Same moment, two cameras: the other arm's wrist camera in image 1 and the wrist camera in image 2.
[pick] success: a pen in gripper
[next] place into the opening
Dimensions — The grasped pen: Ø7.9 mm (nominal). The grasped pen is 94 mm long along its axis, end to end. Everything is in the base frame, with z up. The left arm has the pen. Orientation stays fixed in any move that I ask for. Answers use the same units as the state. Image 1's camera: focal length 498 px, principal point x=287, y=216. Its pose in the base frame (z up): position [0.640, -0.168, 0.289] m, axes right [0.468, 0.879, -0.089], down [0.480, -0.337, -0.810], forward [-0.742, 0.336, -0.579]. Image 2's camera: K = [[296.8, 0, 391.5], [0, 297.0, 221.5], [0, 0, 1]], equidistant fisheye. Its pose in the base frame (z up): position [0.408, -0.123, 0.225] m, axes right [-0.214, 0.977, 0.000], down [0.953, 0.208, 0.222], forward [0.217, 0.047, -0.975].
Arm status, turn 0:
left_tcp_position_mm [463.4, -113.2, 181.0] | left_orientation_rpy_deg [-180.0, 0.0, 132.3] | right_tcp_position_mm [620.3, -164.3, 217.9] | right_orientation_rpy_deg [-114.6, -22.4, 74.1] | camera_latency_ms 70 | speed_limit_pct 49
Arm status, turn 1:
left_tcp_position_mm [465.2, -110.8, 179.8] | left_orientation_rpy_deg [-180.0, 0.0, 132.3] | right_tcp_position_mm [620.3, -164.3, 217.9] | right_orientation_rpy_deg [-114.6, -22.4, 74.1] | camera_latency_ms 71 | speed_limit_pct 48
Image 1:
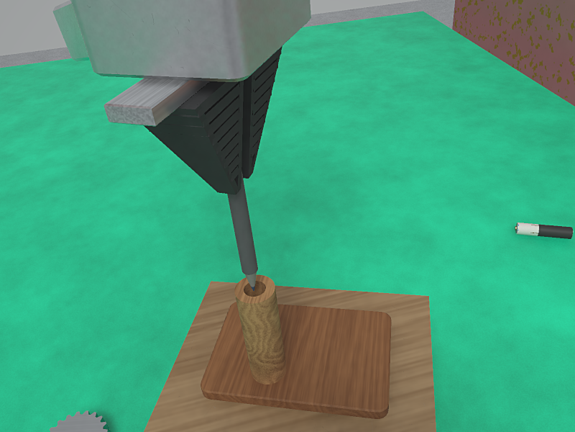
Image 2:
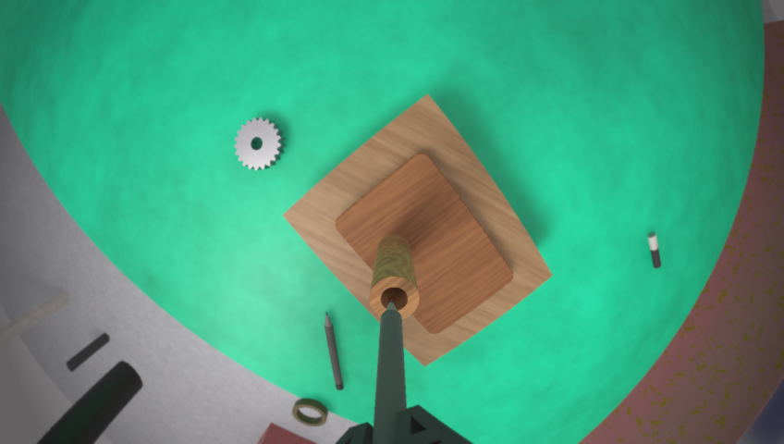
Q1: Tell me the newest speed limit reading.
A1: 48%
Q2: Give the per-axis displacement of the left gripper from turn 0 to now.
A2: [1.8, 2.4, -1.2]
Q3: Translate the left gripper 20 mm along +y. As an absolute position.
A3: [465.2, -90.8, 179.8]
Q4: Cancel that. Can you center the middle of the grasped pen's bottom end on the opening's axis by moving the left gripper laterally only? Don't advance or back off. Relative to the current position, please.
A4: [-1.0, 1.0, 0.0]
